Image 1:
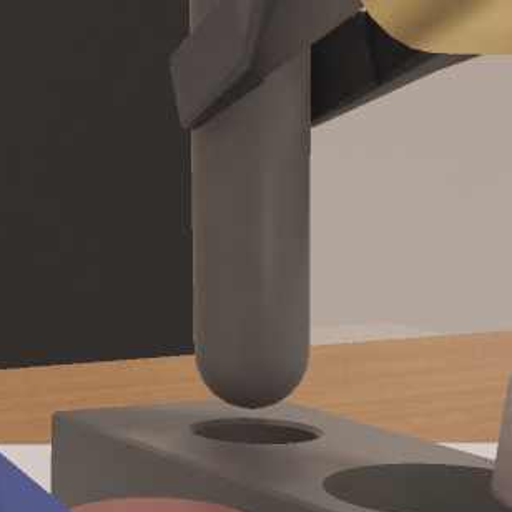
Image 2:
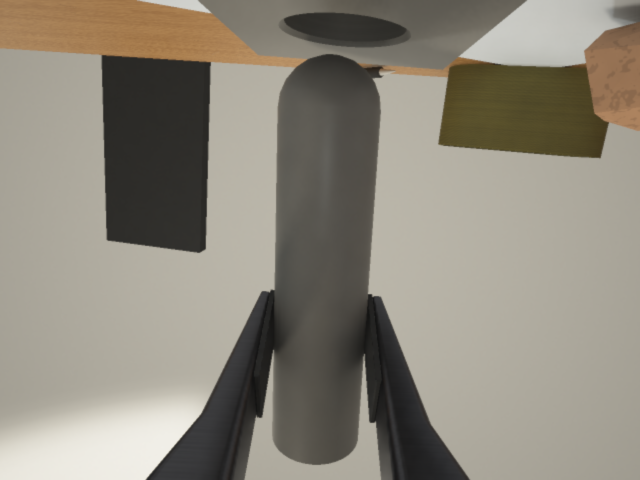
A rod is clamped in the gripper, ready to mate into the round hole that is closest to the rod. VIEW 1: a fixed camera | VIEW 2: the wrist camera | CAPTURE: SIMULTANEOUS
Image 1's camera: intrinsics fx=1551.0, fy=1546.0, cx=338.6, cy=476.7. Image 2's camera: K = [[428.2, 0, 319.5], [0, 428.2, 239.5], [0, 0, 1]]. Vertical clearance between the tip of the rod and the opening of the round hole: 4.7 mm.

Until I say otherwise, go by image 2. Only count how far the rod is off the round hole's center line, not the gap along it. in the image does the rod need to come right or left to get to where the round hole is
right

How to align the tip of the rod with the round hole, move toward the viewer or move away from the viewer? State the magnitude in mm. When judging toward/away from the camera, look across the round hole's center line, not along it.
toward, 6.9 mm

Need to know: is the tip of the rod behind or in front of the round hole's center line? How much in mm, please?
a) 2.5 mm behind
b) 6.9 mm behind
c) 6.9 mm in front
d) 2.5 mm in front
b

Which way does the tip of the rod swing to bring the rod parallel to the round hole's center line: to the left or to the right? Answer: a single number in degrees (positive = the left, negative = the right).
-2.7

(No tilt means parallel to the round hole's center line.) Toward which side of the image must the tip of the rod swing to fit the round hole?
Right
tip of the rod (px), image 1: (252, 406)
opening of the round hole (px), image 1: (256, 430)
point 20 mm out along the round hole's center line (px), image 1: (259, 350)
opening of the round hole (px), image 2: (344, 32)
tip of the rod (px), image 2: (331, 56)
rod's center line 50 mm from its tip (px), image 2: (323, 235)
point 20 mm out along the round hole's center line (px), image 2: (336, 114)
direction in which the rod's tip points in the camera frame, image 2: [0.04, -0.97, -0.23]
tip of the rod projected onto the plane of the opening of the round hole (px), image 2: (333, 37)
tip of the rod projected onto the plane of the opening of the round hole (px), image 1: (251, 424)
